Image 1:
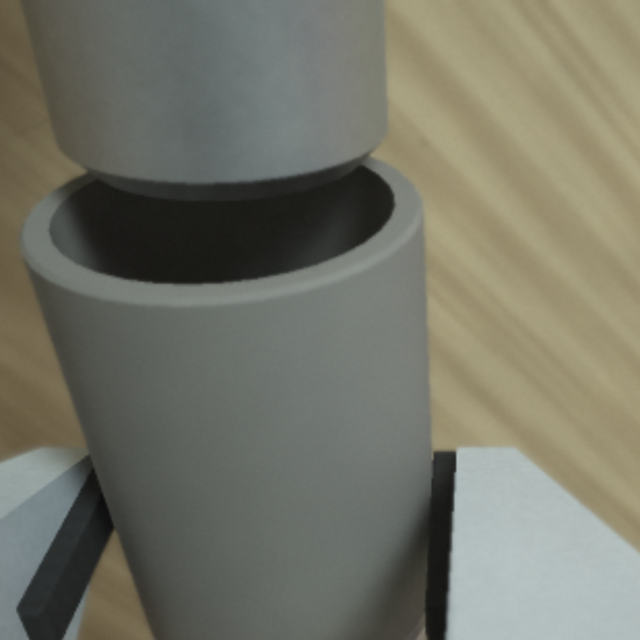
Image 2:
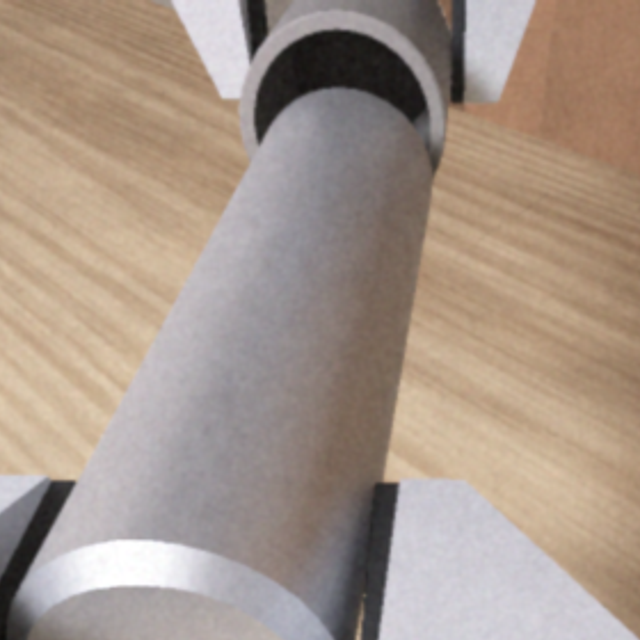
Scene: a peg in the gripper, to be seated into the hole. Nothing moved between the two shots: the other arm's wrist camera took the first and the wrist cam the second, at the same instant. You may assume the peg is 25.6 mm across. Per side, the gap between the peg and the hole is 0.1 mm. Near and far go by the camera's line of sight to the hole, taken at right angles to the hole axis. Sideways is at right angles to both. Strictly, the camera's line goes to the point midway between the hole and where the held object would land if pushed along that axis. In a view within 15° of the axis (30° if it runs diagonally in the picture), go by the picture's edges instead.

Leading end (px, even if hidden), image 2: [347, 175]
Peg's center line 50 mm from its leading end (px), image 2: [290, 343]
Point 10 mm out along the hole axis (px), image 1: [201, 65]
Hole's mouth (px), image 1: [226, 206]
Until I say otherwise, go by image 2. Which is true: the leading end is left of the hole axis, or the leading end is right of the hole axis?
Right
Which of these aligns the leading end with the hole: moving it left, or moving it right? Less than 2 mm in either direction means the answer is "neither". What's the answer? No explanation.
Left
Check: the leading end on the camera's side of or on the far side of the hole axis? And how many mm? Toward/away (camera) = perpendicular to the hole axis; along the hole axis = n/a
Far side, 6 mm
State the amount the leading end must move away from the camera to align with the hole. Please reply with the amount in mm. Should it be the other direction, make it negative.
-6
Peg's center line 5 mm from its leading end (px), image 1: [221, 86]
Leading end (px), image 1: [230, 152]
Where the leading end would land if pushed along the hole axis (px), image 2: [348, 171]
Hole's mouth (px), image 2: [342, 127]
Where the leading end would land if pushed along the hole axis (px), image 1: [234, 175]
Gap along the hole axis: 2 mm
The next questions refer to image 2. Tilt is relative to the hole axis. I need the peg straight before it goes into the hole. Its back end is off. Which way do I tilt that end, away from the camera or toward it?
Toward the camera.
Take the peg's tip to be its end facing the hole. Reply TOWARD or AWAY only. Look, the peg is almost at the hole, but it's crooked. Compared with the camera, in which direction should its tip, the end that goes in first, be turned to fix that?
AWAY
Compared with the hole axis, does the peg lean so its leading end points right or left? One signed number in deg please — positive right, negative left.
1
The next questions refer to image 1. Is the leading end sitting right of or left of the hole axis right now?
Right
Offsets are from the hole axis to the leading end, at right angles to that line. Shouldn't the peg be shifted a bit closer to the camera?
Yes
